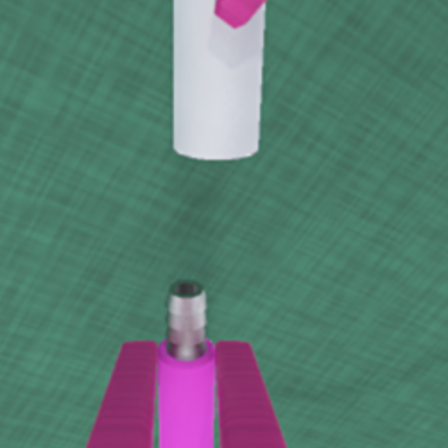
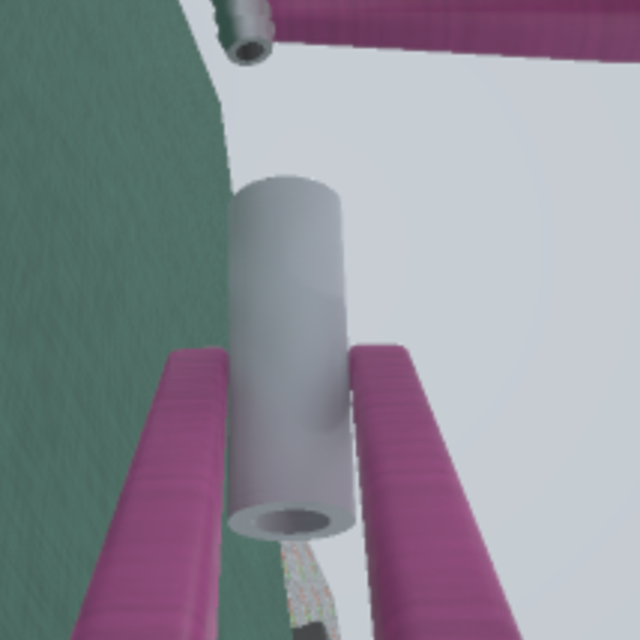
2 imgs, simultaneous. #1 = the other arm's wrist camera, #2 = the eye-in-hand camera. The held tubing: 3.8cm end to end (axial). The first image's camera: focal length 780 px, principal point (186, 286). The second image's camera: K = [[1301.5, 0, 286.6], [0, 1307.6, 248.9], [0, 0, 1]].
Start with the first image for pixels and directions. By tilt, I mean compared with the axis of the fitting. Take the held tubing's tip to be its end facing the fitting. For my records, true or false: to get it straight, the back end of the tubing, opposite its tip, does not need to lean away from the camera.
True
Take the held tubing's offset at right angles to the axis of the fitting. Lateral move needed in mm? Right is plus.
-5 mm
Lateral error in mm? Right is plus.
5 mm
